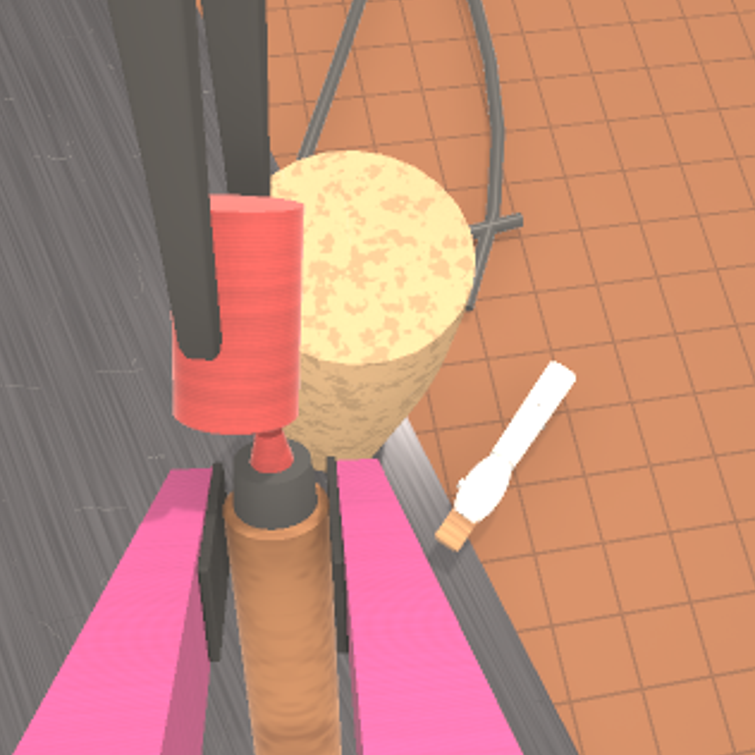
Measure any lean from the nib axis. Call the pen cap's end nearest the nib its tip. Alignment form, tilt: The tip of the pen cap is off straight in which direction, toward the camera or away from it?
The tip is off straight by 14° toward the camera.

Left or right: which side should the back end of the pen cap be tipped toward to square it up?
Left

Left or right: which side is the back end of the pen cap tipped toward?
Right

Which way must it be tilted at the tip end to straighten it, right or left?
right

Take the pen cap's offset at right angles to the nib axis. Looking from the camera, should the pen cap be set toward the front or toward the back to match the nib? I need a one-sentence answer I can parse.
It should be set toward the front.

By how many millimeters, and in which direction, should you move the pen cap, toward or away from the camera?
1.7 mm toward the camera

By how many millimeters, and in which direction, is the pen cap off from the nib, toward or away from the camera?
1.7 mm away from the camera

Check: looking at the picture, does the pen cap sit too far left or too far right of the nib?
Too far left
